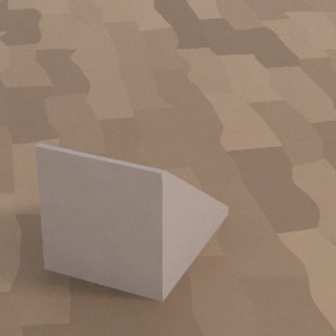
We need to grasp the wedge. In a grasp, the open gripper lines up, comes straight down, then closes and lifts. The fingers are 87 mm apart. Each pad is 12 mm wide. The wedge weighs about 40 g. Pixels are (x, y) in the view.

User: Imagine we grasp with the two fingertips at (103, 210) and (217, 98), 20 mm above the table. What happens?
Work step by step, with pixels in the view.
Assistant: Way in: a finger hits the wedge at (92, 155).
Answer: A finger hits the wedge on the way in.
